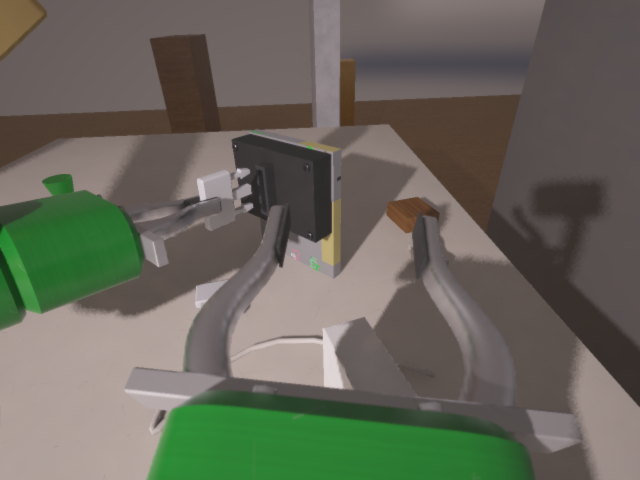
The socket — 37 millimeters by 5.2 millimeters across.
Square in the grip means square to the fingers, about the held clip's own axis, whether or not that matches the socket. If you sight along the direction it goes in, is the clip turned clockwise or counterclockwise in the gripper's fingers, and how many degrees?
Clockwise, 7 degrees
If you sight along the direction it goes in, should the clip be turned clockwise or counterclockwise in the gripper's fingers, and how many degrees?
Counterclockwise, 7 degrees
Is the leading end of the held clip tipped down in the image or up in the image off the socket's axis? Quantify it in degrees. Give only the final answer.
down, 1°
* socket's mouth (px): [262, 191]
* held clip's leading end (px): [249, 188]
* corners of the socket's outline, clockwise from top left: [257, 169], [262, 170], [267, 212], [262, 211]
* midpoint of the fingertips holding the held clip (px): [213, 203]
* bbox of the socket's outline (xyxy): [257, 169, 267, 212]
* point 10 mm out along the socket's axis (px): [253, 195]
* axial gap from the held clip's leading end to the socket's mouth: 11 mm
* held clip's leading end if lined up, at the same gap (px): [251, 196]
